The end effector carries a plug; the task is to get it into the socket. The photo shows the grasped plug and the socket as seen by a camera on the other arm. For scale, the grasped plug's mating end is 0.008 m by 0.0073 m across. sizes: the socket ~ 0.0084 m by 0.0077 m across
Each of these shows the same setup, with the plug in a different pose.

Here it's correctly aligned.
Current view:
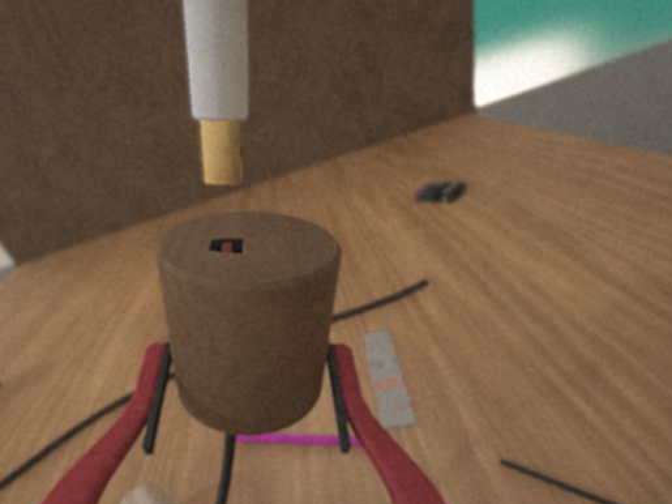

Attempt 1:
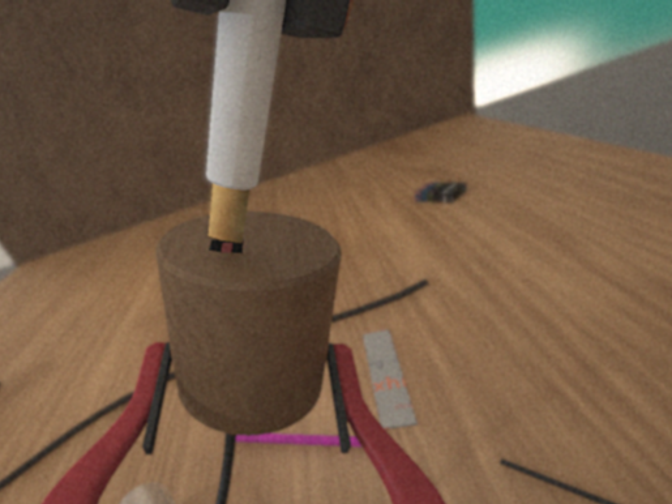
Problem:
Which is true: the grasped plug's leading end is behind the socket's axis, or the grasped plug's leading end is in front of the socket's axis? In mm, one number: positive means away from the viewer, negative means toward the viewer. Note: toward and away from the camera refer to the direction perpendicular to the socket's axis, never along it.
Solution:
-2.5
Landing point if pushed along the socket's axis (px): (226,249)

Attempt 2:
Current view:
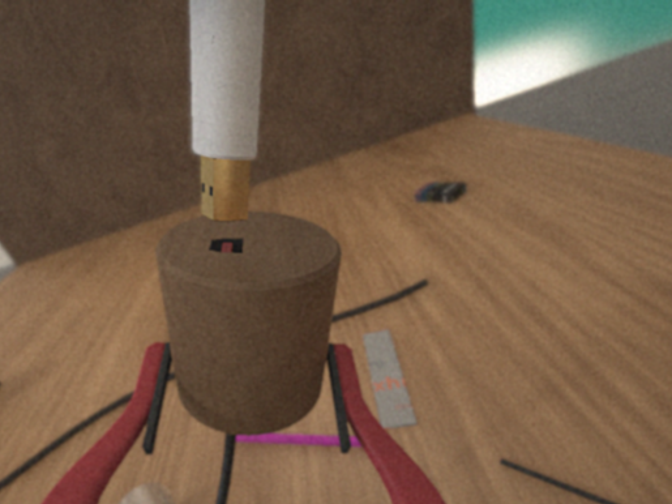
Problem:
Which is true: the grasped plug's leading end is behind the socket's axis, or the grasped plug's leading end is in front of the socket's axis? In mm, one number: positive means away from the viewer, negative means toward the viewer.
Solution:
-3.8
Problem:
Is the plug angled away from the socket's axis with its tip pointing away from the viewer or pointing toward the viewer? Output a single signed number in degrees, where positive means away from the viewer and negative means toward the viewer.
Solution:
-6
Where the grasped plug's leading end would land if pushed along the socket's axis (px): (224,252)

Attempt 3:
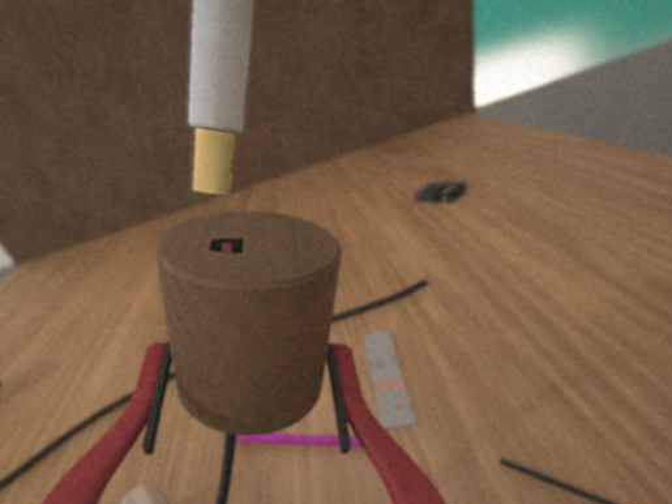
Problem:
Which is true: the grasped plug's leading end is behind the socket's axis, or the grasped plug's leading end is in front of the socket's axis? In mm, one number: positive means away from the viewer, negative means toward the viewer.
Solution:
-0.3
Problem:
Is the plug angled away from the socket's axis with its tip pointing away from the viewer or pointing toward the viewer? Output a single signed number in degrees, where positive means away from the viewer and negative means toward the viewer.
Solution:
-9
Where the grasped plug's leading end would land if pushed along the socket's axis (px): (215,246)
